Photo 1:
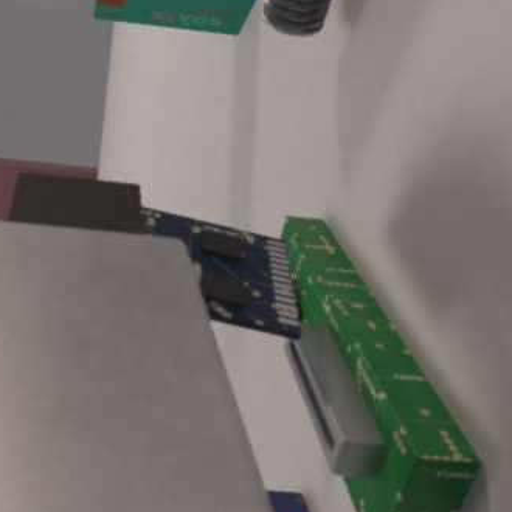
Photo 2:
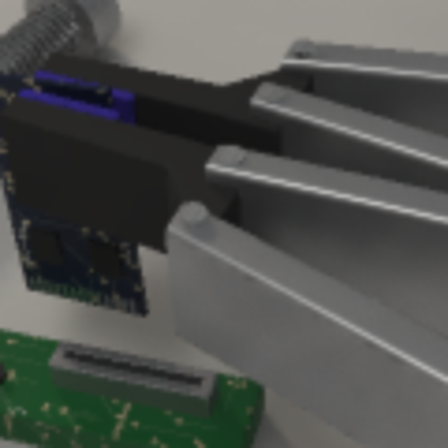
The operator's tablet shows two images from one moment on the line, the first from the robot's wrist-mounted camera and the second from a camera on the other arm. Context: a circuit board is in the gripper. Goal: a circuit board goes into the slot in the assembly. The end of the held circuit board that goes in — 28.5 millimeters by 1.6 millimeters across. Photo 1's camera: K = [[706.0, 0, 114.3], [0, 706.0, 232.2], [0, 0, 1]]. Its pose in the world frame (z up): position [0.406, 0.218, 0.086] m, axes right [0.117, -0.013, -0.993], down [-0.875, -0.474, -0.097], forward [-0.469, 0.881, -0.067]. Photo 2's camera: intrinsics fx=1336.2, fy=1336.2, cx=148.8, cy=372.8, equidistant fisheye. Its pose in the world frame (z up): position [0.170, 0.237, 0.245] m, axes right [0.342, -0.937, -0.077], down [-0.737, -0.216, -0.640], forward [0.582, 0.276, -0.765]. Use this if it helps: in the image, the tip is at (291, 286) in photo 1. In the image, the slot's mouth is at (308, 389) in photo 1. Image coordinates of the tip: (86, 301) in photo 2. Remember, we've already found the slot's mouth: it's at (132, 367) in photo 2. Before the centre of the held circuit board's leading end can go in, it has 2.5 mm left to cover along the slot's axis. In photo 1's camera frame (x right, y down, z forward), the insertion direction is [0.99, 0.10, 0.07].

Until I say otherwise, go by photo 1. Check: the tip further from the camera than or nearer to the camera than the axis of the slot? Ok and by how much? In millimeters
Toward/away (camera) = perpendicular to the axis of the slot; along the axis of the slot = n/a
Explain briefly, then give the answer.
Photo 1: tip at (291, 286), slot at (308, 389)
Photo 2: tip at (86, 301), slot at (132, 367)
Let g be the gap along the axis, d the offset away from photo 1's camera, and s the offset downward in photo 1
s ≈ -18.4 mm
In photo 1 it looks 3.6 mm out along the axis: 0.94 g + 0.34 d + 0.02 s = 3.6
In photo 2 it looks -7.7 mm across the axis (right is positive): -0.99 d + 0.15 s = -7.7
Solving: g = 2.4 mm, d = 5.0 mm
Answer: 5.0 mm further
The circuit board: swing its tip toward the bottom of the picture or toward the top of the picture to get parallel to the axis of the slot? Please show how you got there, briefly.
Tip at (291, 286)
10 mm back along its center line: (240, 274)
If it were straight, that would be at (239, 281)
The difference has a component of 7.3 px toward the top of the picture
At about 5.33 px/mm, that's 7.3 / 5.33 = 1.4 mm
Its tail end leans asin(1.4 / 10) = 8° that way, so its tip points toward the bottom of the picture
Answer: up
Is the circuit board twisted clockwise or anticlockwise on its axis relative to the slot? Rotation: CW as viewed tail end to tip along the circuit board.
clockwise
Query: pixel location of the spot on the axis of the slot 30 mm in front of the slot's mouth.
(142, 375)
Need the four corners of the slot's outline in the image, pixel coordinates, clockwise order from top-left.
(290, 336), (334, 443), (331, 453), (288, 346)
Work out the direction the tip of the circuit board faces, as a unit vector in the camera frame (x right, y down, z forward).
[0.97, 0.23, 0.03]
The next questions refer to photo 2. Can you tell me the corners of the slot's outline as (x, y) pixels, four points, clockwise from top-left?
(67, 349), (203, 377), (200, 385), (63, 357)
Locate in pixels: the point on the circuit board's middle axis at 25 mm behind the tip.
(66, 204)
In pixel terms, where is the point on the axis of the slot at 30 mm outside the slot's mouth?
(118, 262)
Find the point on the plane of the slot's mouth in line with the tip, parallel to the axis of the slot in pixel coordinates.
(87, 309)
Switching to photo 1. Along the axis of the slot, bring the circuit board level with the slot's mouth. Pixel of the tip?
(304, 287)
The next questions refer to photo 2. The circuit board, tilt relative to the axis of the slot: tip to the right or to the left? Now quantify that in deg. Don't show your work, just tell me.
2° right
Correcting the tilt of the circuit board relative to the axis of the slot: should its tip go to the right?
no
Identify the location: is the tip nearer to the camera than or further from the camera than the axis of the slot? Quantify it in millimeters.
17.6 mm further
